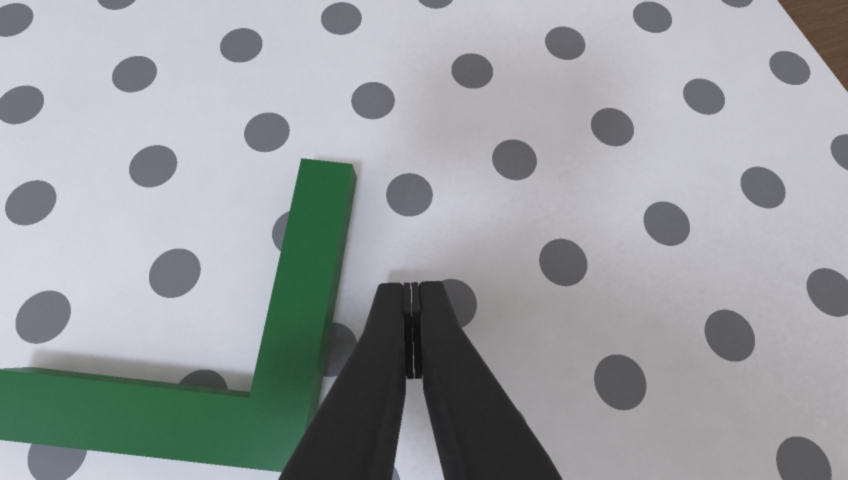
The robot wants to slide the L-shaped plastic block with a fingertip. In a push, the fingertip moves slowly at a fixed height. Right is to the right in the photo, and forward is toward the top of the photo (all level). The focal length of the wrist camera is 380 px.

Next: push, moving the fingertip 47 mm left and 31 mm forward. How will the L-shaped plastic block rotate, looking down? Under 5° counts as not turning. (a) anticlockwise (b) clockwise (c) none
a
